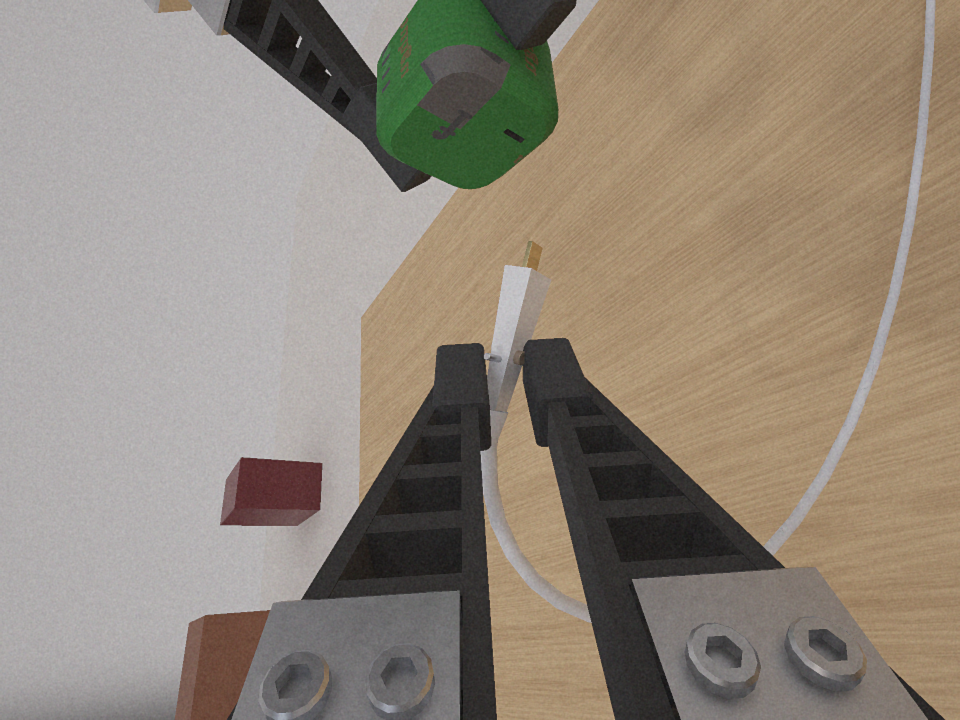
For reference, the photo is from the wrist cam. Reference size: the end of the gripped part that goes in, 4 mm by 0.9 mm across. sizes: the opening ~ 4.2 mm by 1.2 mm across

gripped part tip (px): (535, 244)
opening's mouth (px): (514, 135)
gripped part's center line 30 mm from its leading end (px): (494, 409)
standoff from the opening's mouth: 16.4 mm
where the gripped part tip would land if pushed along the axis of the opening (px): (527, 168)
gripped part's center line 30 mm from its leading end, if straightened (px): (554, 410)
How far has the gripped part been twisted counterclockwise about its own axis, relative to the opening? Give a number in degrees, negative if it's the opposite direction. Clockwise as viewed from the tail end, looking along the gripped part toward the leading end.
-18.2
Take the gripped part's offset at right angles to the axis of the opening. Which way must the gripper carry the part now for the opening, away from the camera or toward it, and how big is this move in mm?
Toward the camera, 8.6 mm.
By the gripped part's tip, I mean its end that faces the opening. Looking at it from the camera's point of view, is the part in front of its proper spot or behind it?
behind
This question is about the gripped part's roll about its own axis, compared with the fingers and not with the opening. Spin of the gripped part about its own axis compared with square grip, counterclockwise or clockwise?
counterclockwise
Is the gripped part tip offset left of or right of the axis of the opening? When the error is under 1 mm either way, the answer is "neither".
right
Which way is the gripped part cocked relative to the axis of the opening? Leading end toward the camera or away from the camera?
toward
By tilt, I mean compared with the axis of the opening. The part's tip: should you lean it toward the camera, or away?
away
